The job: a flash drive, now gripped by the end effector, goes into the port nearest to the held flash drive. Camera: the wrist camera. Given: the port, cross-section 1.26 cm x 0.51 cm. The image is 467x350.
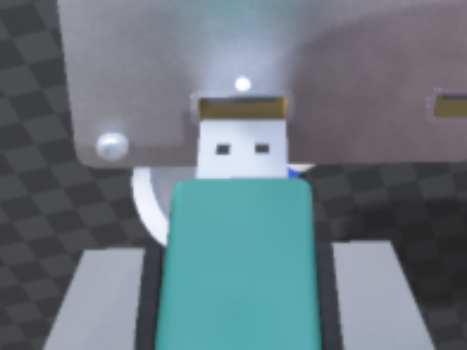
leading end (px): [243, 131]
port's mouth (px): [242, 108]
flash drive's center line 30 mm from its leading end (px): [239, 327]
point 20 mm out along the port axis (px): [242, 239]
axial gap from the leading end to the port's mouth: 2 mm
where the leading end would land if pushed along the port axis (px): [243, 117]

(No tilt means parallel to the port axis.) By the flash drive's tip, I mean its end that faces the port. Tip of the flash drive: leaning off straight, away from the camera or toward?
Away

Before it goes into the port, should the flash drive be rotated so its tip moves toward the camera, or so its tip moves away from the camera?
It should be rotated so its tip moves toward the camera.

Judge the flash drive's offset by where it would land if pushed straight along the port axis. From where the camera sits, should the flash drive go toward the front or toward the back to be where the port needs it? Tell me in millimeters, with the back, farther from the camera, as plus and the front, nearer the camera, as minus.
-2 mm

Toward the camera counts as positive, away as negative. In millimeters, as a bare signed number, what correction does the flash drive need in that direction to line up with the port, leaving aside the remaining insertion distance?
2

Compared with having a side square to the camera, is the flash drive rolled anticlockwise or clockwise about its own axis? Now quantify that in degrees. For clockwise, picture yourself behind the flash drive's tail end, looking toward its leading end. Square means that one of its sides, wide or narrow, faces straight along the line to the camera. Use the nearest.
anticlockwise, 0.7 degrees

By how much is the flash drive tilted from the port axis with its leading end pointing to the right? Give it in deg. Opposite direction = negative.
1.0

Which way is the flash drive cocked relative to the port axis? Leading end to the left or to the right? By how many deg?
right, 1.0 degrees
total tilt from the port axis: 8.7 degrees
